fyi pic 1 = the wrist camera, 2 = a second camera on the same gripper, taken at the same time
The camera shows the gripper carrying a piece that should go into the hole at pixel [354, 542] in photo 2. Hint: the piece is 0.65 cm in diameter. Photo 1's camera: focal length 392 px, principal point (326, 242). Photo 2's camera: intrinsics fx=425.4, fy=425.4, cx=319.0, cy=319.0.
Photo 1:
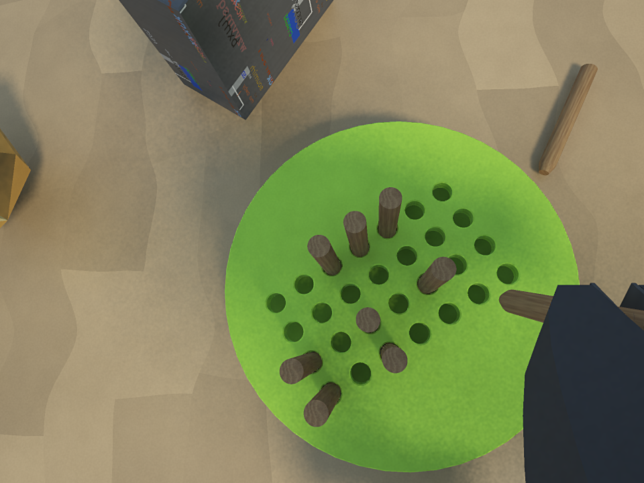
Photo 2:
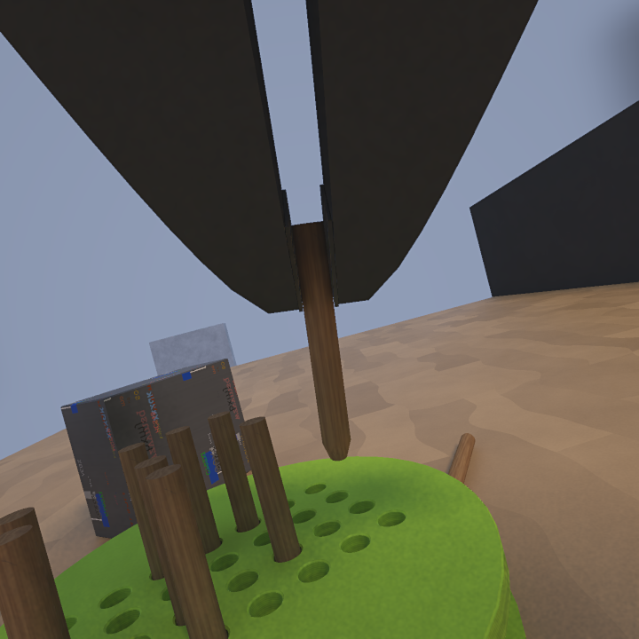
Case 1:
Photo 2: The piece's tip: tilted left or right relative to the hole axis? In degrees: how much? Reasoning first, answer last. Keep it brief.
Tip at (338, 456)
50 mm back along its center line: (309, 235)
If it were straight, that would be at (282, 244)
The difference has a component of 26.1 px right
At about 4.63 px/mm, that's 26.1 / 4.63 = 5.6 mm
Its back end leans asin(5.6 / 50) = 6° that way, so its tip points left
=> 6 degrees left
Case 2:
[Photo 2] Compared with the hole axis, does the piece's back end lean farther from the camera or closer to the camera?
Closer
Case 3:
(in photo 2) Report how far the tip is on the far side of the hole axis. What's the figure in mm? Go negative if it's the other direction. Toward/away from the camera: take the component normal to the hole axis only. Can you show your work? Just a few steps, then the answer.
Photo 2: tip at (338, 456), hole at (354, 542)
Photo 1: tip at (505, 299), hole at (478, 293)
Let g be the gap along the axis, d the offset away from photo 2's camera, and s the offset to the right in photo 2
s ≈ 1.5 mm
In photo 2 it looks 17.6 mm out along the axis: 0.88 g + 0.48 d = 17.6
In photo 1 it looks 4.3 mm across the axis (down is positive): -0.95 d + 0.31 s = 4.3
Solving: g = 22.2 mm, d = -4.0 mm
=> -4.0
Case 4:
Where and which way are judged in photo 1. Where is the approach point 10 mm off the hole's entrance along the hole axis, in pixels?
(486, 290)
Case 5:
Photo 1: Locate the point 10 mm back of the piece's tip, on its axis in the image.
(523, 303)
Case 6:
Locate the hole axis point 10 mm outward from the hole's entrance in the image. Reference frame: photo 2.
(344, 502)
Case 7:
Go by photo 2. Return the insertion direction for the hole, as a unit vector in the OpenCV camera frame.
[0.25, 0.97, 0.02]
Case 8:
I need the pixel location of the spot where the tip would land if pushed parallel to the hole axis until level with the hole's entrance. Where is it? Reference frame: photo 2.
(363, 550)
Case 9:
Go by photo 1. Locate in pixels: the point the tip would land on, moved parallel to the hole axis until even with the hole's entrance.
(484, 305)
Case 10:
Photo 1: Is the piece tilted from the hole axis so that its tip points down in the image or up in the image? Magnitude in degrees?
12 degrees up
